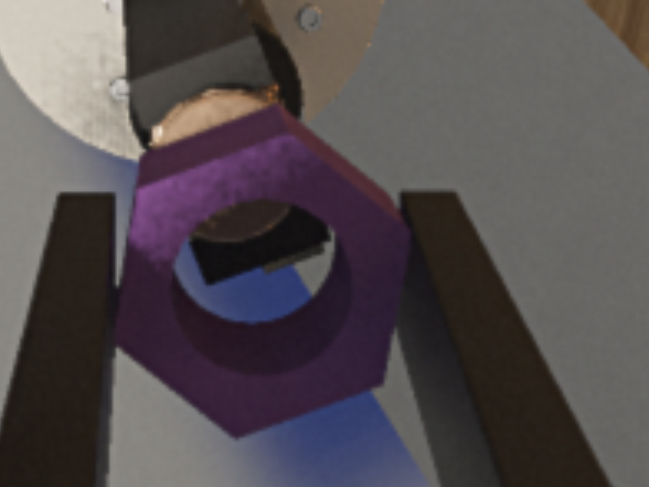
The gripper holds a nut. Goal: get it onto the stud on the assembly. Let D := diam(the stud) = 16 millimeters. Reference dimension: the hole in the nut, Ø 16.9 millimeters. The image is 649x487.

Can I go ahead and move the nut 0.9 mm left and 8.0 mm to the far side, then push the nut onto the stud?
No. That move goes the wrong way. Shift the nut 0.9 mm left and 8.0 mm to the near side. Then slide it straight on.

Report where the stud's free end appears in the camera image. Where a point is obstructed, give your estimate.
(228, 169)

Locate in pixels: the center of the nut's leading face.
(252, 242)

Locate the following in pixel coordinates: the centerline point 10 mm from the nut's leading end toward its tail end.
(259, 275)

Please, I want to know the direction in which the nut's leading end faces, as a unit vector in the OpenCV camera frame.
[-0.02, -0.10, 0.99]

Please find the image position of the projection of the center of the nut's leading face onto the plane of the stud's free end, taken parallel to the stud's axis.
(252, 242)
